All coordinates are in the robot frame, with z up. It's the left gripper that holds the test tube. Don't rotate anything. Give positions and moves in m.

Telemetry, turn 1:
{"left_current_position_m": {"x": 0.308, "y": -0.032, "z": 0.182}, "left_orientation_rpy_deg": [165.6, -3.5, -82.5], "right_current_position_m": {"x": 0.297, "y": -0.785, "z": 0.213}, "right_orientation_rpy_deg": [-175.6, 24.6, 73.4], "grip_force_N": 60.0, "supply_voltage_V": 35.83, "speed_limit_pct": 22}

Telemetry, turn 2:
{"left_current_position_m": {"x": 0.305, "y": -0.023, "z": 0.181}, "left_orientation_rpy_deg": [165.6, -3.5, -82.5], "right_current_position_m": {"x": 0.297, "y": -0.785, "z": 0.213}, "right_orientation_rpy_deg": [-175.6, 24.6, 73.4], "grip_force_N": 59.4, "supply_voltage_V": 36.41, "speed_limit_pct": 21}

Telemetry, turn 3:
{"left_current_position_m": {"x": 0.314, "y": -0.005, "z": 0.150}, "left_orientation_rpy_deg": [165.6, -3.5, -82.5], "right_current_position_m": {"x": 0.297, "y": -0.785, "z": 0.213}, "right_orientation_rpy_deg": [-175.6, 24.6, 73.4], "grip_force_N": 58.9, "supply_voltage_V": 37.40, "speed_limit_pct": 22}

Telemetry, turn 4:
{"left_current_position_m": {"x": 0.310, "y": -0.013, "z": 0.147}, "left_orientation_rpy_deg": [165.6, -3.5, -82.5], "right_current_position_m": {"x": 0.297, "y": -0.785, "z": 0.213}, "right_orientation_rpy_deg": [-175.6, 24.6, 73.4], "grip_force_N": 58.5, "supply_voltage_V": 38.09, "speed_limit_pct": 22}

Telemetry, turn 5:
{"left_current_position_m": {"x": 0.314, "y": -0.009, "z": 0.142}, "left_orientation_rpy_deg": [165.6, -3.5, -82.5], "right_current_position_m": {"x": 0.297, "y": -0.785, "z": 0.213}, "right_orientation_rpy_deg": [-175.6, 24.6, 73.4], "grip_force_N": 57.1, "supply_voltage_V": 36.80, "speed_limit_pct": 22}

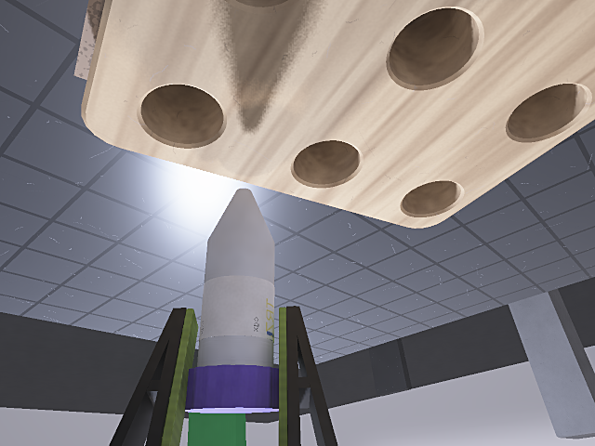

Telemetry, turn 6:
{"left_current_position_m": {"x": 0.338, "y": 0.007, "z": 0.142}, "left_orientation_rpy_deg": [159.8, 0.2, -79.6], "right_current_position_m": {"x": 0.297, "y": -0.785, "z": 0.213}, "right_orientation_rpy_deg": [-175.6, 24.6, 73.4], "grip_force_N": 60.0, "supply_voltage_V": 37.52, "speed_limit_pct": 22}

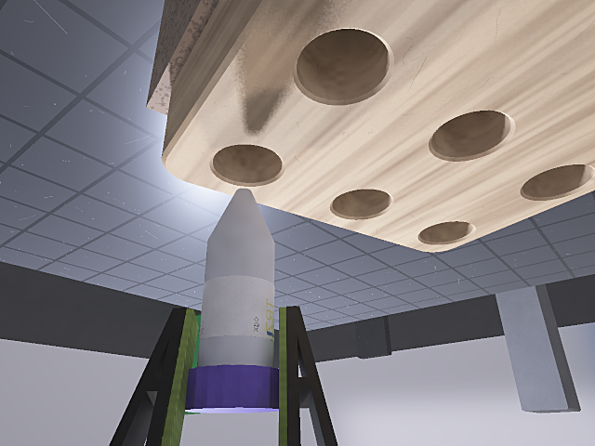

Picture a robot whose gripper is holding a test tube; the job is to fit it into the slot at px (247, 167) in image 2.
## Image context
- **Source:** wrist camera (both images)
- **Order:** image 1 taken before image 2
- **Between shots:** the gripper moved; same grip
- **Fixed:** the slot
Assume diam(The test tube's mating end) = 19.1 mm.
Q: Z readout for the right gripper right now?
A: 0.213
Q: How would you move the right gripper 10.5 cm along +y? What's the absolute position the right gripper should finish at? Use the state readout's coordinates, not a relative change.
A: {"x": 0.297, "y": -0.680, "z": 0.213}
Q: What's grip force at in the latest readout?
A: 60.0 N
